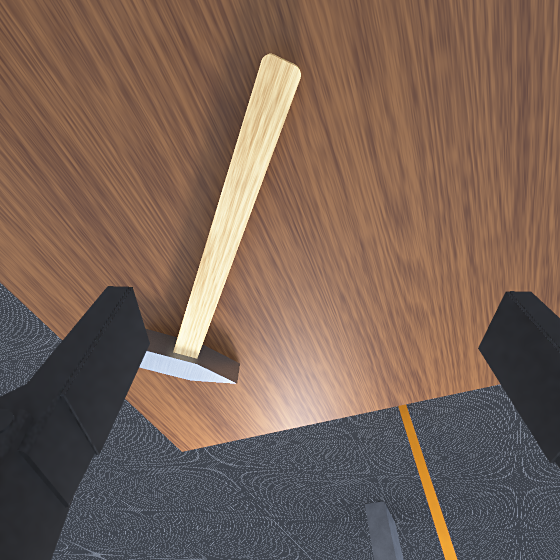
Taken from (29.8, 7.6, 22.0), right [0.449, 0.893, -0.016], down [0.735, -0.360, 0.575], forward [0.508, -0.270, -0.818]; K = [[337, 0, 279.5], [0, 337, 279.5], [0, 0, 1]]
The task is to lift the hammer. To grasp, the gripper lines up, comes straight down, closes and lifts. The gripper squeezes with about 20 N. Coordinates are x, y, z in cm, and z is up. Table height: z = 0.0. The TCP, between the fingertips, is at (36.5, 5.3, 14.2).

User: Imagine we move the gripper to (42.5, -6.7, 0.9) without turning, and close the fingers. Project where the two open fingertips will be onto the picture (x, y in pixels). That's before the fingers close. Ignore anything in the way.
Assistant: (132, 307) and (264, 309)

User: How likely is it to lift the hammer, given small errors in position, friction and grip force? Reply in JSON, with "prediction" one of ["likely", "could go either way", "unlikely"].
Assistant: {"prediction": "likely"}
